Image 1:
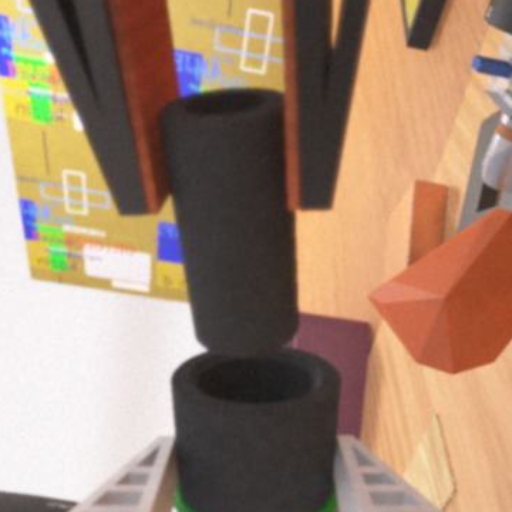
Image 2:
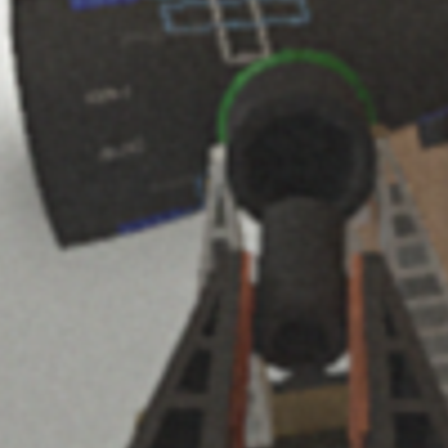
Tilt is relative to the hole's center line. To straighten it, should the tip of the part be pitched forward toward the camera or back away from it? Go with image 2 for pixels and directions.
The tip should be pitched back away from the camera.
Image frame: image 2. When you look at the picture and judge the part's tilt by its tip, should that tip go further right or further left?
The tip should go further left.
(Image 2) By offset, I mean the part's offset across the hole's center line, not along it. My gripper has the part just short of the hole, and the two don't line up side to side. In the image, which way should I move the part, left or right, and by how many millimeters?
Right, 1 mm
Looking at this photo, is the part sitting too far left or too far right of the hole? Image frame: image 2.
It's sitting too far left.
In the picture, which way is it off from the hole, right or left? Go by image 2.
left
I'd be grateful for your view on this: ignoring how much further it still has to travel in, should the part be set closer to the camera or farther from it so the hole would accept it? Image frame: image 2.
closer
